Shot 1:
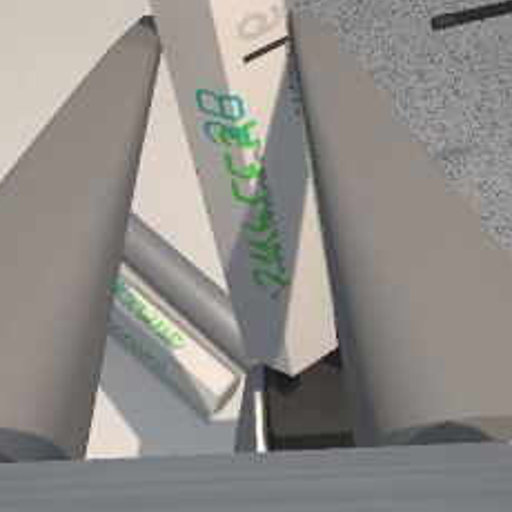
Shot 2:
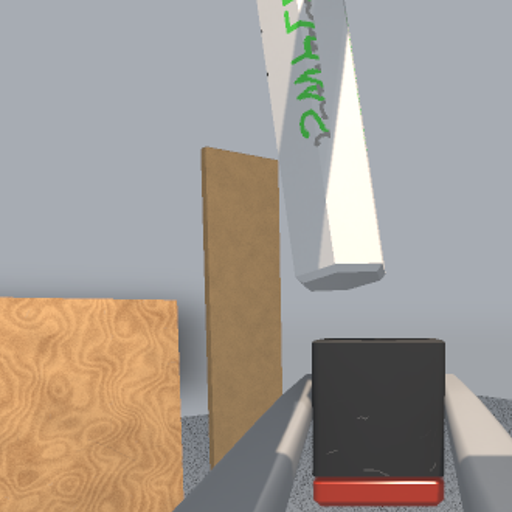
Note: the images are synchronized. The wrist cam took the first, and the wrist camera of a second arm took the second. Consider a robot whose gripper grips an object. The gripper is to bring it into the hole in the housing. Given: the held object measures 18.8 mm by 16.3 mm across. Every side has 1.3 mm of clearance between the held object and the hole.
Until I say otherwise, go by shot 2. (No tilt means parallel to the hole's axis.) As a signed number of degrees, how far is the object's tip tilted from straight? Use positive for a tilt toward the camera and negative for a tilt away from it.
+9°

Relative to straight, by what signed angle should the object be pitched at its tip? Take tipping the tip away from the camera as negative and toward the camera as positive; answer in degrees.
-9°

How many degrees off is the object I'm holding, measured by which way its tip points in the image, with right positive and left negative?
8°

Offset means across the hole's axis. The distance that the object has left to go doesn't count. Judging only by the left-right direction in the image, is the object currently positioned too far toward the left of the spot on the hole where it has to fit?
Yes

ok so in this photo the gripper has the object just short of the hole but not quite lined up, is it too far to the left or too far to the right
too far to the left

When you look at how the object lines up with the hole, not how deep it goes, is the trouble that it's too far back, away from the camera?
Yes
